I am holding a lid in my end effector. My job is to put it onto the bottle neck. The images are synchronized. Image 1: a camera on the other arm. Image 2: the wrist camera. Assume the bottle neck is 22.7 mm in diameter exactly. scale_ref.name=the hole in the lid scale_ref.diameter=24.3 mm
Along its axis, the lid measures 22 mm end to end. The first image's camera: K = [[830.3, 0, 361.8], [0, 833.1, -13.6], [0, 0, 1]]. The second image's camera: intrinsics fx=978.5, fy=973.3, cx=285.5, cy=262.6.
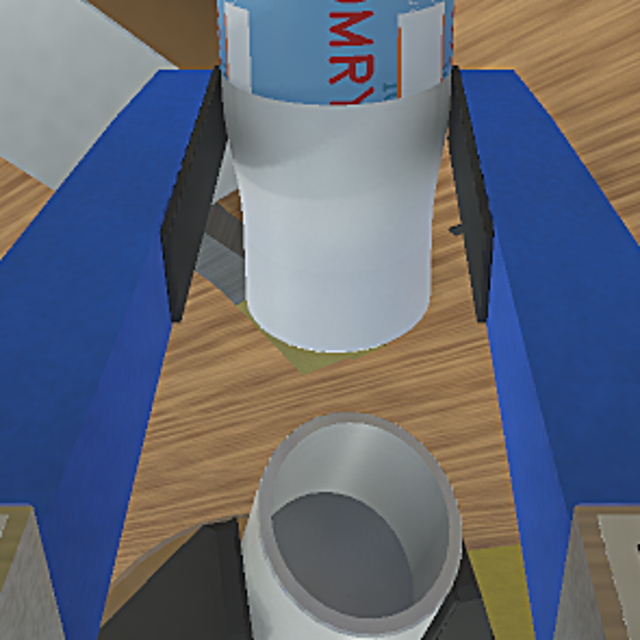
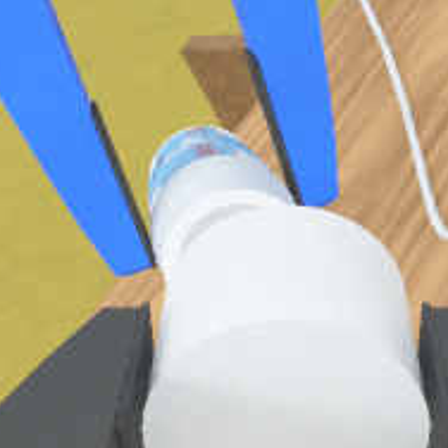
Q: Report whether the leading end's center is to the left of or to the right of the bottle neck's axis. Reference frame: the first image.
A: right

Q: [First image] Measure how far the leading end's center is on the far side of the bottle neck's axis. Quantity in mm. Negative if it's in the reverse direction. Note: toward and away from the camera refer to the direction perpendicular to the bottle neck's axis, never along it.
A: -1

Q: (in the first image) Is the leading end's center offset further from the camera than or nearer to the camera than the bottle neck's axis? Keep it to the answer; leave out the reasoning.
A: nearer

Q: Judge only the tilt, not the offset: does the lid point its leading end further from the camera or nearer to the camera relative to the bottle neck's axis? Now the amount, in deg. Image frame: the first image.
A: nearer, 16.4°
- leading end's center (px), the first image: (361, 511)
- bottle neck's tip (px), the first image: (338, 293)
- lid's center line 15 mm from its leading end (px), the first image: (337, 567)
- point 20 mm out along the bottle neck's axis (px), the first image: (339, 427)
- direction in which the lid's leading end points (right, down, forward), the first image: [0.23, -0.84, -0.50]
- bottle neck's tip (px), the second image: (240, 264)
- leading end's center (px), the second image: (286, 309)
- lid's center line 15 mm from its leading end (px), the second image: (286, 390)
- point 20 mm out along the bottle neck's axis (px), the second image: (254, 298)
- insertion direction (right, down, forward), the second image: [-0.14, -0.22, 0.97]
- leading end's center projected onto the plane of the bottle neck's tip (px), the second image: (255, 252)
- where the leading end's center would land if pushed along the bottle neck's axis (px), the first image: (361, 298)

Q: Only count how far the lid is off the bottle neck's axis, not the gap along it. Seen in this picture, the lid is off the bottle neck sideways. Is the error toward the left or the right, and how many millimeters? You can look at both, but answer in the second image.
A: Toward the right, 2 mm

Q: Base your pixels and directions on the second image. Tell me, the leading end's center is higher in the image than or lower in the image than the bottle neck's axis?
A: higher

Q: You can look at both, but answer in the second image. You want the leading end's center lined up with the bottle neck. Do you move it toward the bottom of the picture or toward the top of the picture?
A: down
